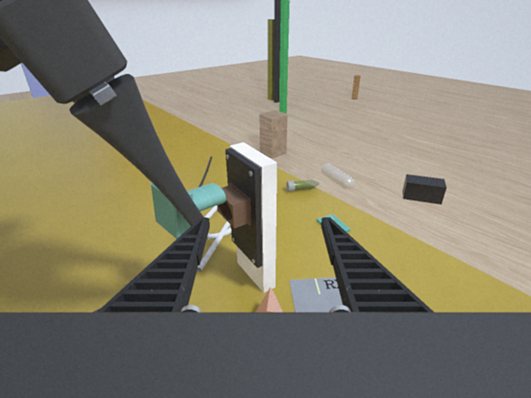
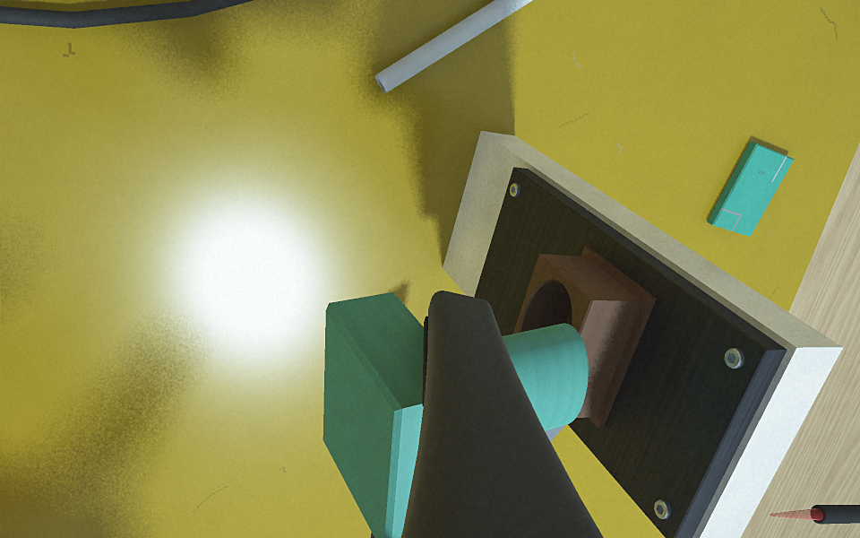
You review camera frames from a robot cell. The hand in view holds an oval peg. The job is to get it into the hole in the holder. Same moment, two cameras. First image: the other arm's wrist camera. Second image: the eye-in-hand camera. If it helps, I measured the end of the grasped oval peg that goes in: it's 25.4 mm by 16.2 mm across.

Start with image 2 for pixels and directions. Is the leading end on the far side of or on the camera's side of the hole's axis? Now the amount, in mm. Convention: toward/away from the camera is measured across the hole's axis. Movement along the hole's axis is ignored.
camera's side, 15.0 mm

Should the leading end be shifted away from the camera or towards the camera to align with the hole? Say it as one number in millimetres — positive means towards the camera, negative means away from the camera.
-15.0

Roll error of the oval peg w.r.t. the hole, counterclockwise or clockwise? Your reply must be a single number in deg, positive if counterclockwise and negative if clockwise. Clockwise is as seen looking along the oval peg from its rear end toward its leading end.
0

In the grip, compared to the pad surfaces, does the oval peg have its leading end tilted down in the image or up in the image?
up

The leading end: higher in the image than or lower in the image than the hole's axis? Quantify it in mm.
lower, 9.0 mm

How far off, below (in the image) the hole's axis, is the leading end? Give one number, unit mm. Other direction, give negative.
9.0

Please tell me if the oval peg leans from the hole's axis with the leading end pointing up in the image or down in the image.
up

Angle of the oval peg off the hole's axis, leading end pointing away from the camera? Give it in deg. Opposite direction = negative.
-2
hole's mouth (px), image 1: (224, 208)
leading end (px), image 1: (217, 192)
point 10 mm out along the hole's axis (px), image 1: (214, 212)
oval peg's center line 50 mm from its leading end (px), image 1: (165, 211)
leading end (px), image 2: (567, 373)
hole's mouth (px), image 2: (542, 335)
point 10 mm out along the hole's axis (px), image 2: (508, 335)
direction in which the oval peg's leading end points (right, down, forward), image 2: [0.89, -0.14, 0.43]
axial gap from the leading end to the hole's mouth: 4.5 mm
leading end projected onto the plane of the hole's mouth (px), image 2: (583, 373)
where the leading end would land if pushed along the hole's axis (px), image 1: (222, 191)
